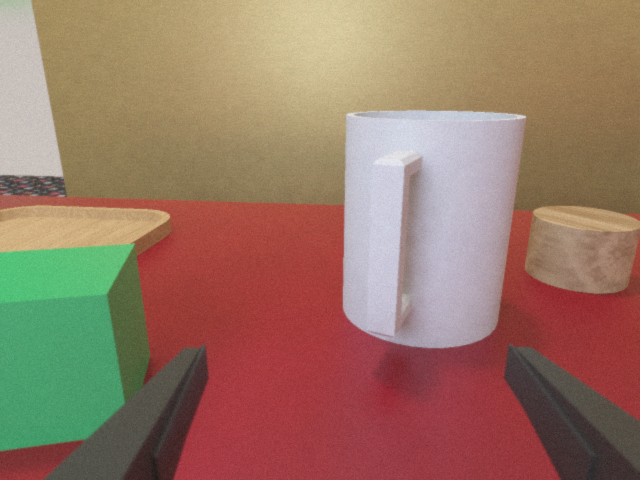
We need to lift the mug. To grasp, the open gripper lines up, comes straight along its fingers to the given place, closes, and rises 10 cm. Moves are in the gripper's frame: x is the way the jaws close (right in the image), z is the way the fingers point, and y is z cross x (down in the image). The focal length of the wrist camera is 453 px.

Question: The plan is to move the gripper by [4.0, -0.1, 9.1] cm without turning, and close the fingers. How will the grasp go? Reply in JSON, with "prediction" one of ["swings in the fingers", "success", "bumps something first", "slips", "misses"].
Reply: {"prediction": "success"}

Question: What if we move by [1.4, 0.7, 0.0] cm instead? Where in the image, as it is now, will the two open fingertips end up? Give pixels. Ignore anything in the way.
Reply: [262, 385] and [555, 384]

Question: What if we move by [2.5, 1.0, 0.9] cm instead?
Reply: [304, 370] and [575, 370]

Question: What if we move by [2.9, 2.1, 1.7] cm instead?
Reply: [316, 389] and [566, 388]
